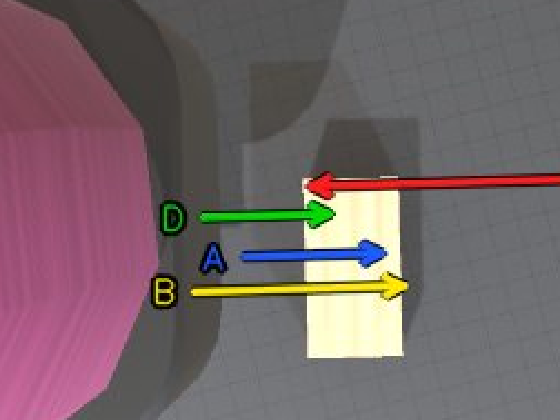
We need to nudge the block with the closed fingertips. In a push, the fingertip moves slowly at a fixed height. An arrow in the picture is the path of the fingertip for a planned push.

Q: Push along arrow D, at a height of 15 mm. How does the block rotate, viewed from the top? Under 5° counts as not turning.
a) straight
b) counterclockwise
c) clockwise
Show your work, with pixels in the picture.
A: The push goes from [203, 217] to [329, 214].
In the picture, it goes mostly right.
The center of mass is at [354, 265].
The push's line passes above the center of mass.
Pushing right, above the center of mass, turns it clockwise.
Answer: c
